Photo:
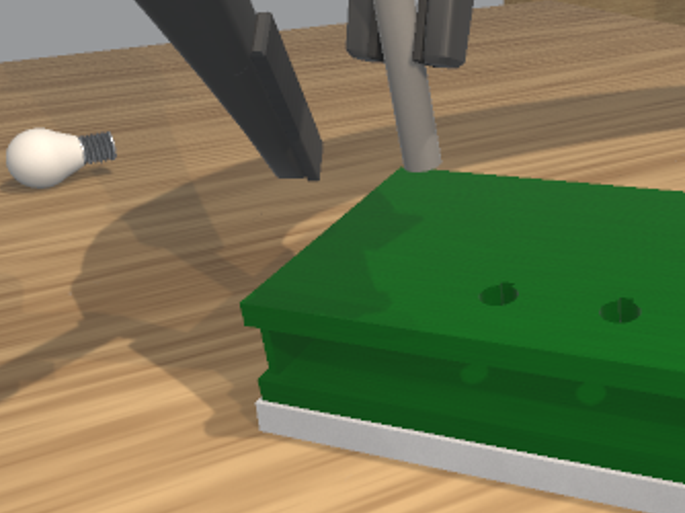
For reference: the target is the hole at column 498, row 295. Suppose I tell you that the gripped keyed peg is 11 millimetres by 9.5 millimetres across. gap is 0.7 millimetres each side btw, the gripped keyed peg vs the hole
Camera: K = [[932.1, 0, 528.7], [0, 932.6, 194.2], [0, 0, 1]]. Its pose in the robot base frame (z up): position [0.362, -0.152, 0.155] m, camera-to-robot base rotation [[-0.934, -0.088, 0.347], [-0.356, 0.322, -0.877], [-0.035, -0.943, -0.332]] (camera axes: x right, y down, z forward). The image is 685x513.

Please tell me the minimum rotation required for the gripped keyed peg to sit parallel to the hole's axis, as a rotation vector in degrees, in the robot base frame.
[1, -2, 0]
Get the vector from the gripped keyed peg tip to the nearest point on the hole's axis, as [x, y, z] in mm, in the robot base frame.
[-13.6, -8.1, 0.8]
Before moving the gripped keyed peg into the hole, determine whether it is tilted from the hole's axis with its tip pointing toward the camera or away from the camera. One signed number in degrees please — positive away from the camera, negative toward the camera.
0
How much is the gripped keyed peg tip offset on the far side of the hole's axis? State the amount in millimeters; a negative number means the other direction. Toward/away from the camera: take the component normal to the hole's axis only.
-1
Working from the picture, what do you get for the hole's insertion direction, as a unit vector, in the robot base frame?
[0.00, -0.10, -0.99]
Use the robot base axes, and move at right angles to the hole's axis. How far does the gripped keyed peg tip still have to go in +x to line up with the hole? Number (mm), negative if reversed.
-14
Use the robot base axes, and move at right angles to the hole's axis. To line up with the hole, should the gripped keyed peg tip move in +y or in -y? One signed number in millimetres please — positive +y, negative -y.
-8
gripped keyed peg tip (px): (422, 164)
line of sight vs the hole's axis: 59 degrees
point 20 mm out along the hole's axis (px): (492, 229)
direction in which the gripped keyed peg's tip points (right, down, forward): [0.11, 0.90, 0.42]
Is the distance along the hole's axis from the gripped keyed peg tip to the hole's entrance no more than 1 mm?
no
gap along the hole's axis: 41 mm
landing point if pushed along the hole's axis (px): (440, 304)
